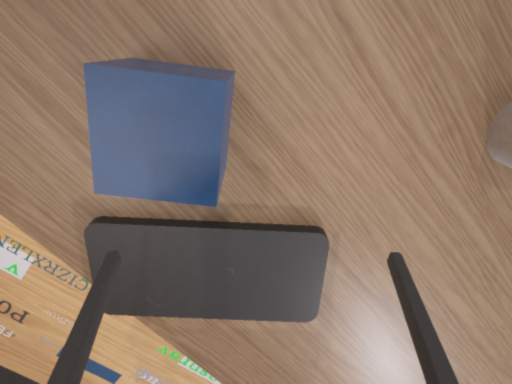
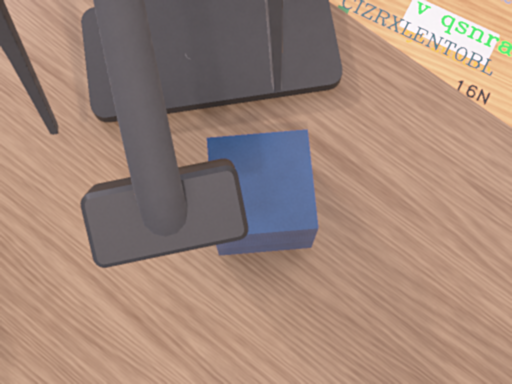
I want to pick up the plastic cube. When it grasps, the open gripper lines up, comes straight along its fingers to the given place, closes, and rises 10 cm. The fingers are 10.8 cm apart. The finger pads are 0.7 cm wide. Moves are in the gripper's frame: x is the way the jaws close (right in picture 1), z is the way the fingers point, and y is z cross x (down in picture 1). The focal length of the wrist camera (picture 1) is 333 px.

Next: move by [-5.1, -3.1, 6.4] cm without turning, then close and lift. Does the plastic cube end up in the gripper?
Yes.

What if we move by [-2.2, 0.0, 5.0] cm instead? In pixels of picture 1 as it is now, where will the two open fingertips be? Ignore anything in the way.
[105, 172] and [317, 173]

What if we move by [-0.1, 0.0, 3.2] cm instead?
[138, 198] and [367, 199]

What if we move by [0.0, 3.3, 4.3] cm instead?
[158, 224] and [350, 225]
